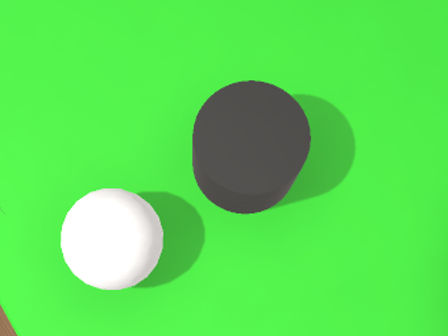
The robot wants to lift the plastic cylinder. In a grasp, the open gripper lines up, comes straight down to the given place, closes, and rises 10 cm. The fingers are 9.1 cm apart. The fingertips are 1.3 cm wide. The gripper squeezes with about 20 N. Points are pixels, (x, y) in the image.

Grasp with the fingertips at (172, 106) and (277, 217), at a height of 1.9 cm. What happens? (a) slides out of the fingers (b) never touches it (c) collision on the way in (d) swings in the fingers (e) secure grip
e
